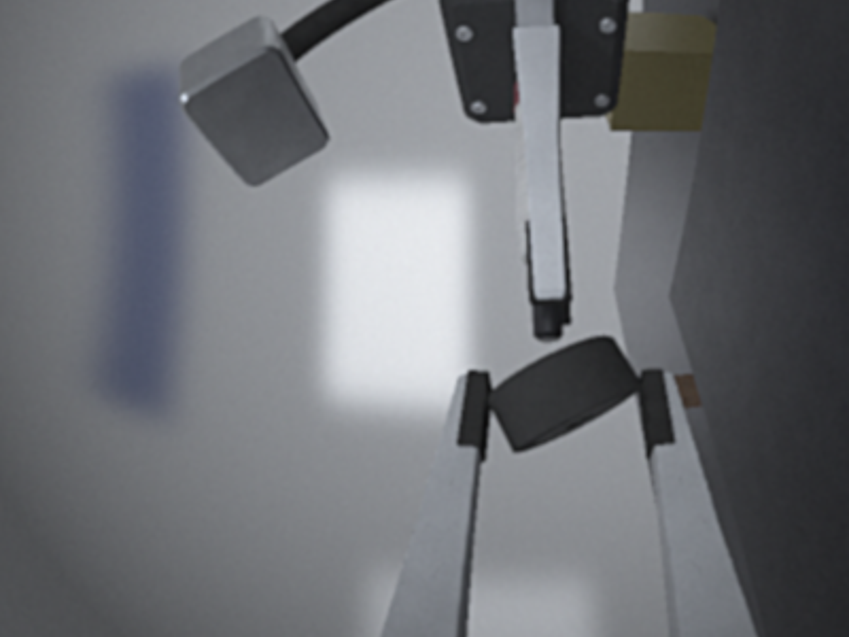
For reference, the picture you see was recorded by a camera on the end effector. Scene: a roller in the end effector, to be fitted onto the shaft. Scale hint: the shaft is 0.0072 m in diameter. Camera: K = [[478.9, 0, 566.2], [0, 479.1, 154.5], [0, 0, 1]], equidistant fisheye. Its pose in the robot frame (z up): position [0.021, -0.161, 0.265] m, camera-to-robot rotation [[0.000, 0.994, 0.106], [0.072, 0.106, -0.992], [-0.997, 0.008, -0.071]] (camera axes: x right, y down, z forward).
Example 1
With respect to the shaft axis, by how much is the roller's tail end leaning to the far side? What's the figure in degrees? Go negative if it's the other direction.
-3
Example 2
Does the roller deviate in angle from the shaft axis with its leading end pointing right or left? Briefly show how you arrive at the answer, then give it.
Leading end at (551, 370)
10 mm back along its center line: (571, 407)
If it were straight, that would be at (553, 412)
The difference has a component of 18.0 px right
At about 4.45 px/mm, that's 18.0 / 4.45 = 4.0 mm
Its tail end leans asin(4.0 / 10) = 24° that way, so its leading end points left
=> Left
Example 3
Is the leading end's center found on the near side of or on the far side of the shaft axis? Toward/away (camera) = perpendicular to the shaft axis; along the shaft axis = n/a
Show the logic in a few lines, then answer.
Leading end at (551, 370), shaft at (548, 340)
Gap along the axis ≈ 6.5 mm
Pushed straight on, it lands at (549, 343)
Its miss has a component of 3.9 px to the far side
Scale that way ≈ 1.02 px/mm
Offset = 3.9 / 1.02 = 3.8 mm
=> Far side
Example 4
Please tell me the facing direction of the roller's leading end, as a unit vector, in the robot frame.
[-0.63, -0.65, 0.42]
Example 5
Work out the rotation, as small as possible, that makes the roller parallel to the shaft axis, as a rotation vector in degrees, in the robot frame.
[16, -18, -3]
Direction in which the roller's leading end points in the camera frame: [-0.47, -0.69, 0.55]
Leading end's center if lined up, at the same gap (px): (550, 367)
